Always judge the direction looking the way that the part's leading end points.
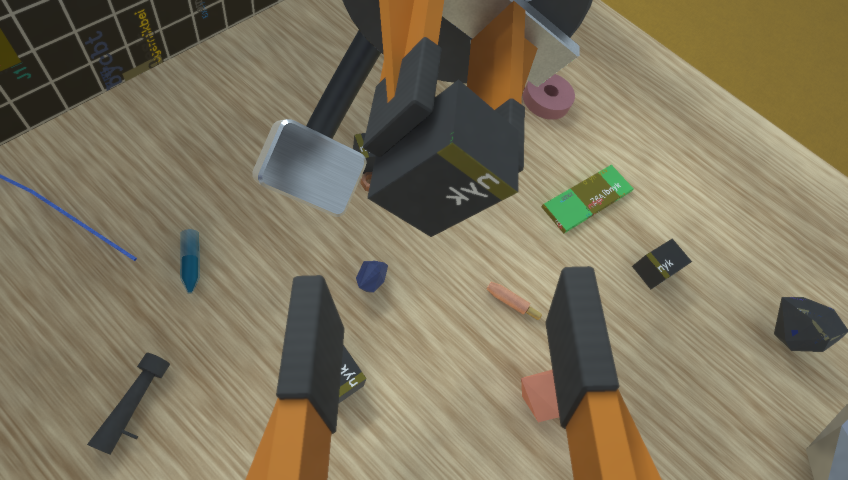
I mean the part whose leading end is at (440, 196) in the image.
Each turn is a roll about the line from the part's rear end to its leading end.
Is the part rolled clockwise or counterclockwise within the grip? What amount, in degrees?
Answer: 5° counterclockwise
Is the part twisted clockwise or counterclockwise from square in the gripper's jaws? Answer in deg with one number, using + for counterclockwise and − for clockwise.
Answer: 5
